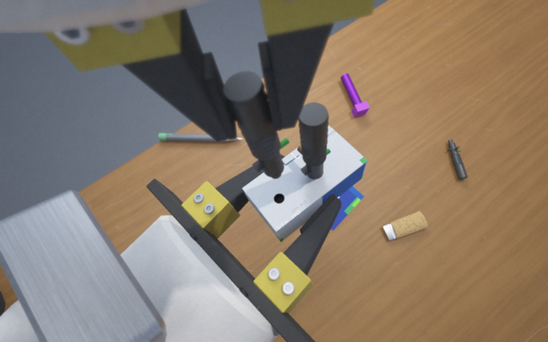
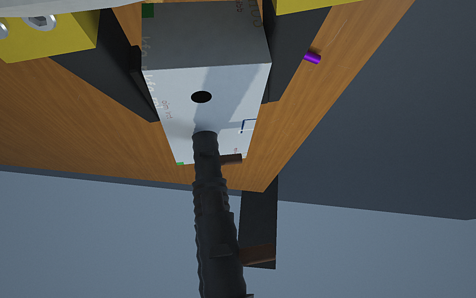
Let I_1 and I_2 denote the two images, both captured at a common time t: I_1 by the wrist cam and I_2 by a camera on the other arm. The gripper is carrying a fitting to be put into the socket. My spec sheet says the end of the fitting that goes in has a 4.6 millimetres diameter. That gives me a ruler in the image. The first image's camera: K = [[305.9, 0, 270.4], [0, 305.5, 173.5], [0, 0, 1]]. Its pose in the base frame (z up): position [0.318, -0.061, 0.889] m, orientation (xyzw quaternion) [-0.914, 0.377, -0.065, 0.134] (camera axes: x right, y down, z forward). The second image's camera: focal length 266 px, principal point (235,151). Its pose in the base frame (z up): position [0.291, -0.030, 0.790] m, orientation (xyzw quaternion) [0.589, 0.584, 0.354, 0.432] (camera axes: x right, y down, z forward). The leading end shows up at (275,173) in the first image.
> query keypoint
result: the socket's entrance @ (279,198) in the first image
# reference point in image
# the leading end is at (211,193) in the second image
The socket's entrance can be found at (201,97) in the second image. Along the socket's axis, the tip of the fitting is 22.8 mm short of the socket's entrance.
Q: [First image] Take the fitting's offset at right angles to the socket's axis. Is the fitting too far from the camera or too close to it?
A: Too far from the camera, by 0.7 mm.
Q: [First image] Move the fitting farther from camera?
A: No
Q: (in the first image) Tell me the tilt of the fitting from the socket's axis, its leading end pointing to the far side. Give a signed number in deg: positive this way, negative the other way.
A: -1.4
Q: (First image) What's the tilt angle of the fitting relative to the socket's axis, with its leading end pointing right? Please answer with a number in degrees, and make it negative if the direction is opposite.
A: 2.4
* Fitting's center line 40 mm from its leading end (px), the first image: (250,107)
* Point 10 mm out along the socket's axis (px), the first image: (276,189)
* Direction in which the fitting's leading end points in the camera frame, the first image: [0.18, 0.44, 0.88]
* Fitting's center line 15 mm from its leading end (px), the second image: (222,270)
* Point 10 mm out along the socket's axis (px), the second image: (205,134)
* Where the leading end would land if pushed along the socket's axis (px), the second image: (201,101)
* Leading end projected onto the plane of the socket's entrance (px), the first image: (282,196)
